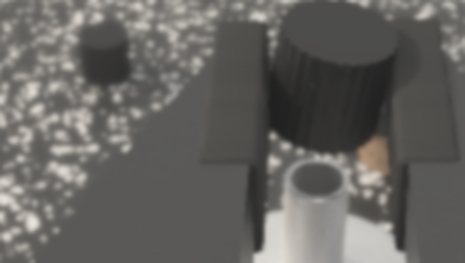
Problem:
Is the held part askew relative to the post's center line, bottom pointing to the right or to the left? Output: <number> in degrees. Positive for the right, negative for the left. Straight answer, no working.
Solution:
-7

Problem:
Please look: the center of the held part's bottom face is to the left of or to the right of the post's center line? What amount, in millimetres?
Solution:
0.0 mm

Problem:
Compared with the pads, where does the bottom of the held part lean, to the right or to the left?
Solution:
left

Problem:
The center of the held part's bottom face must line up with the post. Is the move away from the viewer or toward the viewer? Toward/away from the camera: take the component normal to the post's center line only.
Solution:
toward

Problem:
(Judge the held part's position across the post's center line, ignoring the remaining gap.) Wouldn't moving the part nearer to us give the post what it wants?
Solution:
Yes
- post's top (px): x=317, y=178
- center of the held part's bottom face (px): x=320, y=119
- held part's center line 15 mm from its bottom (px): x=338, y=35
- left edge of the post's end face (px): x=284, y=176
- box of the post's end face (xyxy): [284, 157, 349, 200]
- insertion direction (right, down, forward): [-0.03, 0.79, 0.61]
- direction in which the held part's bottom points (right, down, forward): [-0.16, 0.78, 0.60]
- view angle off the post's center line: 49°
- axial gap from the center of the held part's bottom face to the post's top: 11.0 mm
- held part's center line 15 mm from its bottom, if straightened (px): x=325, y=34
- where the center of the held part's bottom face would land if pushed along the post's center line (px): x=317, y=175
